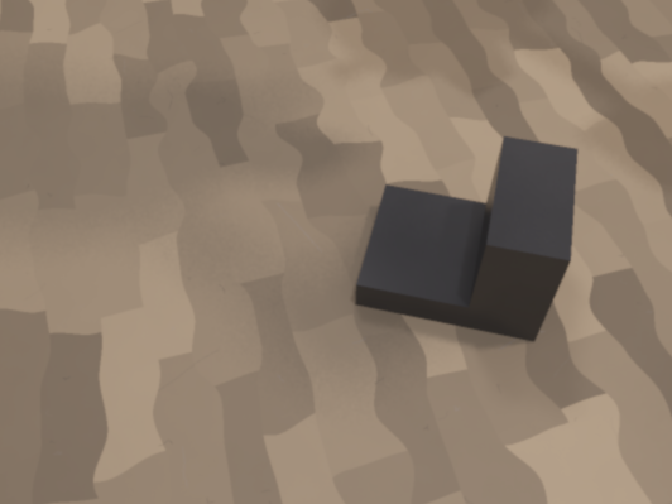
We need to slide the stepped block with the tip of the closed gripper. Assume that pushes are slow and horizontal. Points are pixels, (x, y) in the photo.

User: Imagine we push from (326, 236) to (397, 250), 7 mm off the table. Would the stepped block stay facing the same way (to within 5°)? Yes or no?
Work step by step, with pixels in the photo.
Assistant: In the photo, it goes mostly right.
The center of mass is at (489, 243). Projected to the push's height, it's at (483, 263).
The push's line passes through the center of mass.
Pushing right, through the center of mass, slides it with almost no turn.
Answer: Yes
